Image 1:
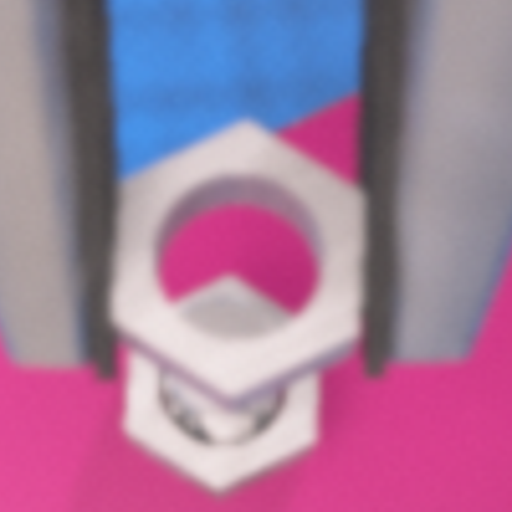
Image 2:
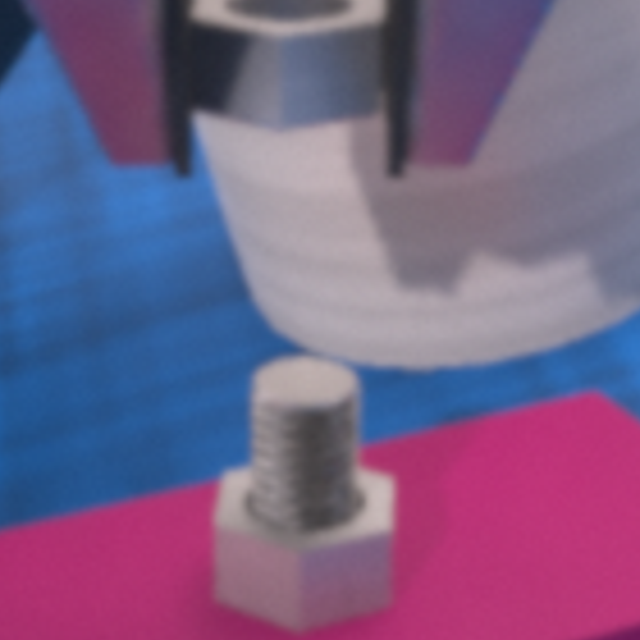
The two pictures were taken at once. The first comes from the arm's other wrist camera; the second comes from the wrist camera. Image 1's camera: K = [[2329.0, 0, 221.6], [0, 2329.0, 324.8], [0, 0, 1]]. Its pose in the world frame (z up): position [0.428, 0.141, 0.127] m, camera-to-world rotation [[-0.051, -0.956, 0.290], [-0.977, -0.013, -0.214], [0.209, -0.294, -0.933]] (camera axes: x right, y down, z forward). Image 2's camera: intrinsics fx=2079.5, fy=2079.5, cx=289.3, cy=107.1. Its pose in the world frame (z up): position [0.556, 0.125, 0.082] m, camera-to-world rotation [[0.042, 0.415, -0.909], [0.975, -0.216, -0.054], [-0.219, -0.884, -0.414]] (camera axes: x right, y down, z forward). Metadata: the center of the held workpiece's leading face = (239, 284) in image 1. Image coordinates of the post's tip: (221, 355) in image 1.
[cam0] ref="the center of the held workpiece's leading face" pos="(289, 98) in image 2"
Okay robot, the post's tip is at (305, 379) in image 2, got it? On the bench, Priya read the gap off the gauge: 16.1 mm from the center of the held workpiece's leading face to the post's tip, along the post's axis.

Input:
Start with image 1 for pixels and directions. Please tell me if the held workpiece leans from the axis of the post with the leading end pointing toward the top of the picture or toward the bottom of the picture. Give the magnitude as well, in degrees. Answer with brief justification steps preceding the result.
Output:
Leading end at (239, 284)
10 mm back along its center line: (238, 227)
If it were straight, that would be at (238, 227)
The difference has a component of 0.0 px toward the top of the picture
At about 26.26 px/mm, that's 0.0 / 26.26 = 0.0 mm
Its tail end leans asin(0.0 / 10) = 0° that way
So: 0°

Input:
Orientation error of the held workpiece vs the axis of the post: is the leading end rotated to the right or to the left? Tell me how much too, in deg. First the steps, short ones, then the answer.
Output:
Leading end at (239, 284)
10 mm back along its center line: (238, 227)
If it were straight, that would be at (238, 227)
The difference has a component of 0.0 px to the right
At about 26.99 px/mm, that's 0.0 / 26.99 = 0.0 mm
Its tail end leans asin(0.0 / 10) = 0° that way
So: 0°

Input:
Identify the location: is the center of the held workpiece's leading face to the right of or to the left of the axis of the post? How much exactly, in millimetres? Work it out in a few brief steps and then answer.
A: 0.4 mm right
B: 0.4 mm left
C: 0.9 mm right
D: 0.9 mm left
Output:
Leading end at (239, 284), post at (221, 355)
Gap along the axis ≈ 16.1 mm
Pushed straight on, it lands at (239, 354)
Its miss has a component of 18.1 px to the right
Scale that way ≈ 20.81 px/mm
Offset = 18.1 / 20.81 = 0.9 mm
So: C
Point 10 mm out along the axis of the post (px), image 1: (219, 314)
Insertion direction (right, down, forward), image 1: [0.01, 0.19, 0.98]
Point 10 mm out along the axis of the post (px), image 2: (306, 207)
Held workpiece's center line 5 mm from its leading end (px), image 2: (289, 5)
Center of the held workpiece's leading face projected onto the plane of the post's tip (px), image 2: (289, 379)
